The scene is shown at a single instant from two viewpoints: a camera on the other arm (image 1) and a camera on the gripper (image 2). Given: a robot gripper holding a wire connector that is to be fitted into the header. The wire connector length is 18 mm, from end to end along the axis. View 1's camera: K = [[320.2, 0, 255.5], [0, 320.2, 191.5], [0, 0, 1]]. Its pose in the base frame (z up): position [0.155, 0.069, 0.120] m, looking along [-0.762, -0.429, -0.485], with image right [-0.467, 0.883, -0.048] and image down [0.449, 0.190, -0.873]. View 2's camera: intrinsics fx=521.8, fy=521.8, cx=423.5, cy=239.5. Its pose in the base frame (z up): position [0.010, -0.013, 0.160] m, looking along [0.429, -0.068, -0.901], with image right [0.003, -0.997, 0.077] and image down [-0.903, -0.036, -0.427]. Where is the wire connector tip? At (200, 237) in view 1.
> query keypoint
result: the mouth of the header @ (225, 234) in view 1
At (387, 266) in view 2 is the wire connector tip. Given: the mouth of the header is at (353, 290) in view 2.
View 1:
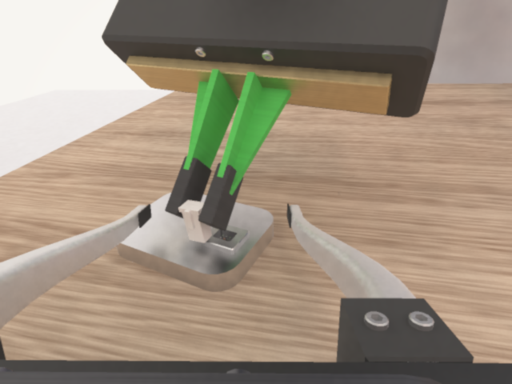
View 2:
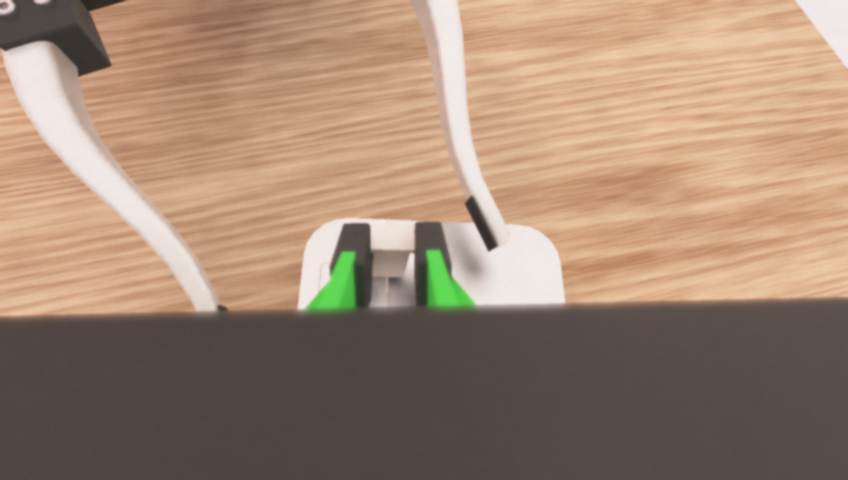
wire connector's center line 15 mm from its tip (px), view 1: (193, 210)
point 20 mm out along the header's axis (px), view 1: (220, 197)
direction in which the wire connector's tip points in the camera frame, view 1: [0.12, 0.87, 0.48]
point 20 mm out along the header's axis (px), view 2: (349, 260)
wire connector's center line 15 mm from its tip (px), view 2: (392, 241)
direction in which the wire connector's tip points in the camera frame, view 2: [-0.14, 0.45, 0.88]
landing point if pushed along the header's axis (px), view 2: (387, 266)
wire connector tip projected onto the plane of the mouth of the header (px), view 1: (200, 238)
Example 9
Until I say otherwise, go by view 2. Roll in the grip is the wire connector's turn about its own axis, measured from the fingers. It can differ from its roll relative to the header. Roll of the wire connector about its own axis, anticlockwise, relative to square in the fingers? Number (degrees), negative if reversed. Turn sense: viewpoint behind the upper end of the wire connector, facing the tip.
0
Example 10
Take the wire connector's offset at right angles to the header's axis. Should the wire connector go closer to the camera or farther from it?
Closer
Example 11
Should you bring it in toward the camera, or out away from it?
In toward the camera
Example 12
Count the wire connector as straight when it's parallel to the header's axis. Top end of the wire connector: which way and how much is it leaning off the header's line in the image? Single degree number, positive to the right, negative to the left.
4°
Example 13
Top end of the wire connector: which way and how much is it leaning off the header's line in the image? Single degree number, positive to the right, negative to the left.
4°
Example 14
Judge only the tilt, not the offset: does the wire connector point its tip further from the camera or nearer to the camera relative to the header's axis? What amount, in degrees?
nearer, 1 degree
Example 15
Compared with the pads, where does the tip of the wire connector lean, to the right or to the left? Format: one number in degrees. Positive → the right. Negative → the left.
-6
